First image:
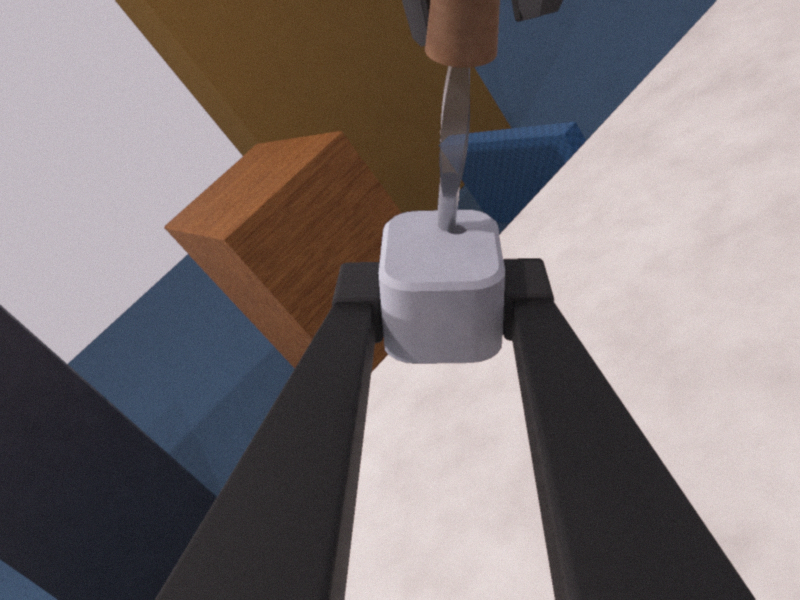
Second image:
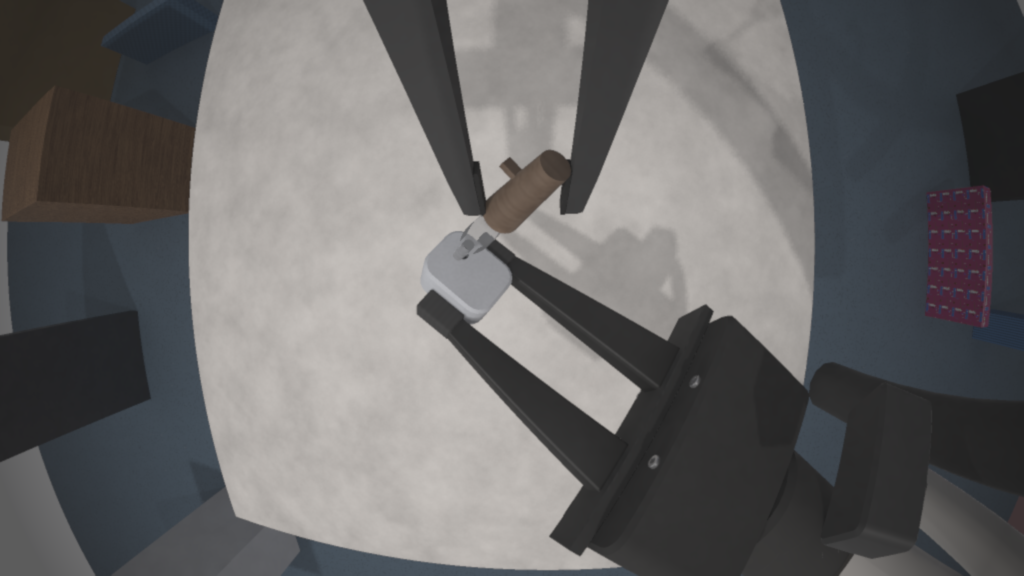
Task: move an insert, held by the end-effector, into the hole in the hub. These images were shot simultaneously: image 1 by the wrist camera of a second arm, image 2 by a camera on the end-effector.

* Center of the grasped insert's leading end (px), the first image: (446, 225)
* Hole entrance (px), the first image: (456, 229)
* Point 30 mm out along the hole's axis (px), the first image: (455, 73)
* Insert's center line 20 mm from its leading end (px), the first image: (454, 134)
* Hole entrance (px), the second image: (463, 254)
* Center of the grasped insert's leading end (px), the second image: (457, 255)
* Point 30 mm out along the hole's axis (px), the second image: (481, 213)
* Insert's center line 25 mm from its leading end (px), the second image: (486, 228)
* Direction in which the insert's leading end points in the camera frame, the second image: [-0.46, 0.25, 0.85]
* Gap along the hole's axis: 0 mm
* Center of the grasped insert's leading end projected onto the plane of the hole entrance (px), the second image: (457, 256)
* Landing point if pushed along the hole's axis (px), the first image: (446, 227)
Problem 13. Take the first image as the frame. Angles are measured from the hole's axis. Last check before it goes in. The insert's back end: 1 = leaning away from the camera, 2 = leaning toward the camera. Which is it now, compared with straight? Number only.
2
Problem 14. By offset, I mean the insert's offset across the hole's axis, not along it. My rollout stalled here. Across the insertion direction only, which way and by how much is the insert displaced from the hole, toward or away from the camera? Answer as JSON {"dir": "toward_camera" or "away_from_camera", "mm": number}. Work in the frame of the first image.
{"dir": "away_from_camera", "mm": 1}
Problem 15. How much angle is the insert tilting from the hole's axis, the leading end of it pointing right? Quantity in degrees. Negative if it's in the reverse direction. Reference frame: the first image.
-5
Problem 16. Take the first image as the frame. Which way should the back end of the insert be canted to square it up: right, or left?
It should be canted left.
